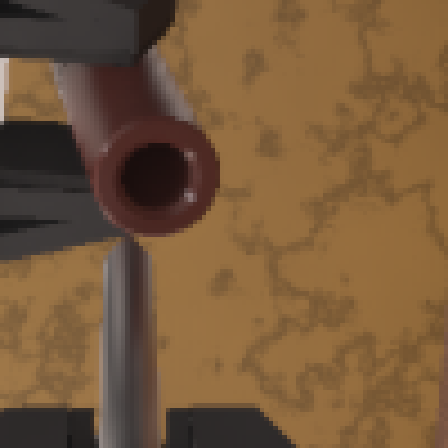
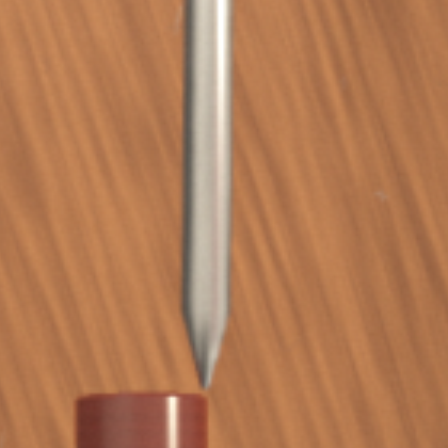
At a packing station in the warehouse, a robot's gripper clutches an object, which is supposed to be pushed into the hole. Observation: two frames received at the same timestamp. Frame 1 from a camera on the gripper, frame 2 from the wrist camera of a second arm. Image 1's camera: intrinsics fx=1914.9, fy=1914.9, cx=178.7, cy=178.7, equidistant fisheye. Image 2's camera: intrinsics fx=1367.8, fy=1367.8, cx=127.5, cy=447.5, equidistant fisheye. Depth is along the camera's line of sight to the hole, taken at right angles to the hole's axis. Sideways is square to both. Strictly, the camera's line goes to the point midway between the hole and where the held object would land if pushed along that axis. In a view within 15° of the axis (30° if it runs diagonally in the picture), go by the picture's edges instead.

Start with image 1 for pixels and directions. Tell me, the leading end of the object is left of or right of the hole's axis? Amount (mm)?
left, 4.3 mm

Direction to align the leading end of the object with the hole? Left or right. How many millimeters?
right, 4.3 mm

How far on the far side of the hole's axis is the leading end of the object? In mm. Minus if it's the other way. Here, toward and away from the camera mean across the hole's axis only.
3.9

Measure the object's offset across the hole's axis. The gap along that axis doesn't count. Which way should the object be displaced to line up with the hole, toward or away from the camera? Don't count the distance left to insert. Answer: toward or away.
toward

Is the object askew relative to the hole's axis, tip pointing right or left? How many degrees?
right, 7°
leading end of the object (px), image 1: [128, 238]
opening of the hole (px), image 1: [157, 178]
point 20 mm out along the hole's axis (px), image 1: [196, 264]
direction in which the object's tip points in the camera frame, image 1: [-0.03, -0.35, 0.94]
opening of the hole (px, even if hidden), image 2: [141, 395]
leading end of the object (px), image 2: [204, 389]
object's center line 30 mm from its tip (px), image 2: [208, 23]
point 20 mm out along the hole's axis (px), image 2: [139, 160]
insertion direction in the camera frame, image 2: [0.01, 1.00, -0.01]
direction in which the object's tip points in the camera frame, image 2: [-0.01, 0.99, 0.12]
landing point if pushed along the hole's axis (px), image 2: [204, 393]
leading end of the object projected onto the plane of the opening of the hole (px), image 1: [127, 236]

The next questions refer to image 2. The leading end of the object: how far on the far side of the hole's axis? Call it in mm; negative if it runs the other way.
-2.5

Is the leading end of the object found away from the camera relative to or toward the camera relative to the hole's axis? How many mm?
toward, 2.5 mm
